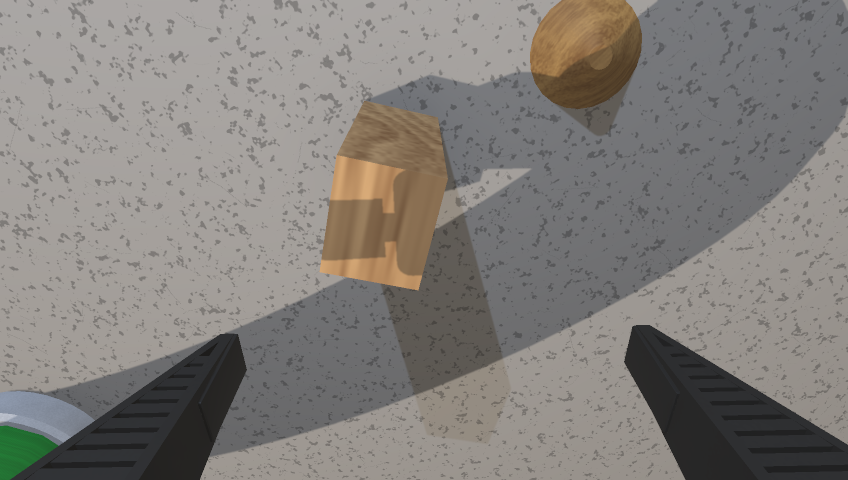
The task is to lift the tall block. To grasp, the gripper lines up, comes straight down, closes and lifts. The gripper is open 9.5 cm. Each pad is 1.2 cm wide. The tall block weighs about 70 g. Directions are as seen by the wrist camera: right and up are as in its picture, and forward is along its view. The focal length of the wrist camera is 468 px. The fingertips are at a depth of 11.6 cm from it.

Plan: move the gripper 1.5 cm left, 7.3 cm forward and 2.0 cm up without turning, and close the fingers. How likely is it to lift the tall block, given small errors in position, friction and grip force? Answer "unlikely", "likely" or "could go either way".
unlikely

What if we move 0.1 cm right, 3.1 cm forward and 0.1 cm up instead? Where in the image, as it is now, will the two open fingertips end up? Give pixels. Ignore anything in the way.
[284, 324] and [588, 318]

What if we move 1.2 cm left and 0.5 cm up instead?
[194, 333] and [579, 325]

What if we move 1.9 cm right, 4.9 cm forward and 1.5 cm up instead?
[350, 276] and [620, 271]

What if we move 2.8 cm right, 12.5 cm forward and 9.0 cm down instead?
[391, 469] and [576, 465]
